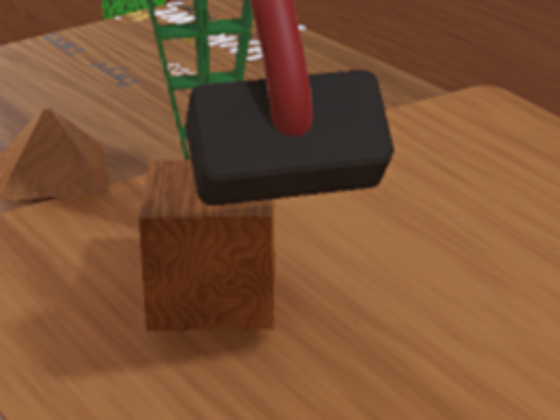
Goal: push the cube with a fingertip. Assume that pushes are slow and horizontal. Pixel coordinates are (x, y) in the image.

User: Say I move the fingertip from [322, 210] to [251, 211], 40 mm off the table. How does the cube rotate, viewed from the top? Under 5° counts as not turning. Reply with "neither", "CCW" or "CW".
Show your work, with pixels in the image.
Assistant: In the image, it goes mostly left.
The center of mass is at [211, 243]. Projected to the push's height, it's at [209, 210].
The push's line passes through the center of mass.
Pushing left, through the center of mass, slides it with almost no turn.
Answer: neither
